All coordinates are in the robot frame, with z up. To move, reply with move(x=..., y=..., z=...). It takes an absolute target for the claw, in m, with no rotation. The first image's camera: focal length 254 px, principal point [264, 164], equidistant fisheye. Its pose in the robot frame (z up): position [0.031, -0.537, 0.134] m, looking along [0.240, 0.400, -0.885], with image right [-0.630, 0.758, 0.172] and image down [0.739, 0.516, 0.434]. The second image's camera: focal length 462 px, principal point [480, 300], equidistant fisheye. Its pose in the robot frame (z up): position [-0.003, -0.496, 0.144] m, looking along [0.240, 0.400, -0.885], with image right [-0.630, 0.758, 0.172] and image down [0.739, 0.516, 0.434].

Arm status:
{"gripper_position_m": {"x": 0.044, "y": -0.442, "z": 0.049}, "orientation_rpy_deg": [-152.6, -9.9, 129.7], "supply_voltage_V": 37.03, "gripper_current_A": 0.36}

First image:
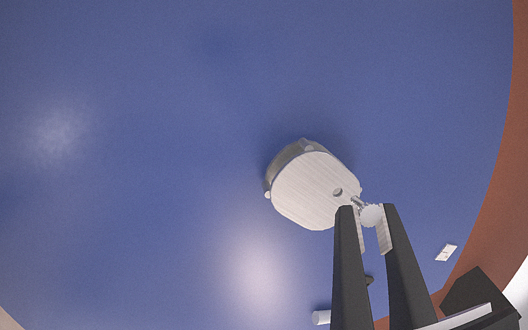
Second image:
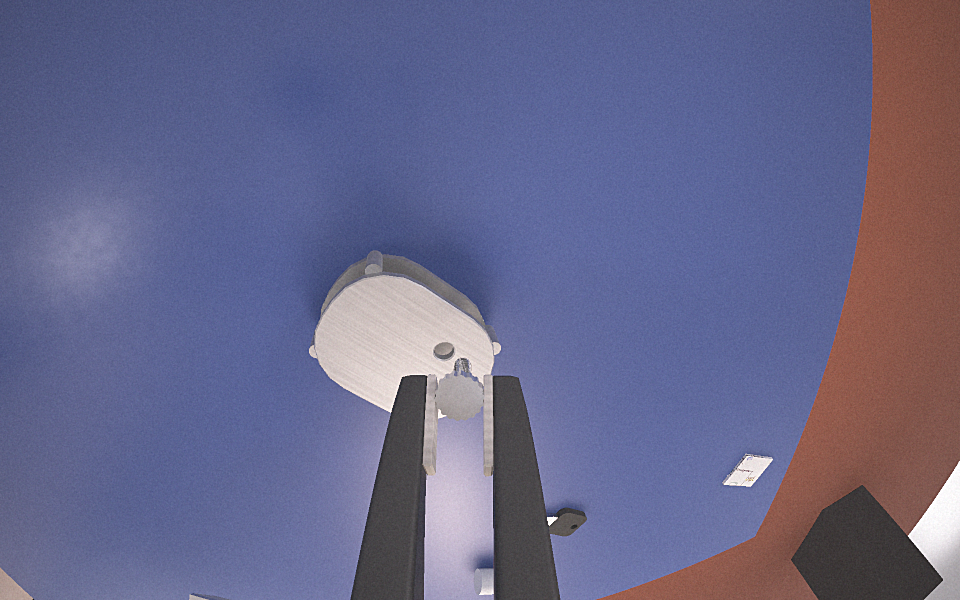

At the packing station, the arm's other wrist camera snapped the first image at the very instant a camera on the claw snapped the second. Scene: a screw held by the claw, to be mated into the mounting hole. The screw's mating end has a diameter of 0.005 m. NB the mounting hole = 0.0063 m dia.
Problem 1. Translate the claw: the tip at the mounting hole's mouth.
move(x=0.049, y=-0.444, z=0.037)
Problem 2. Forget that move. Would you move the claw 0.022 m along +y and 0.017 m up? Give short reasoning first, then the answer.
Now at {"x": 0.044, "y": -0.442, "z": 0.049}
Move by {"x": 0.000, "y": 0.022, "z": 0.017}
x: 0.044 + 0.000 = 0.044
y: -0.442 + 0.022 = -0.420
z: 0.049 + 0.017 = 0.066
So: move(x=0.044, y=-0.420, z=0.066)
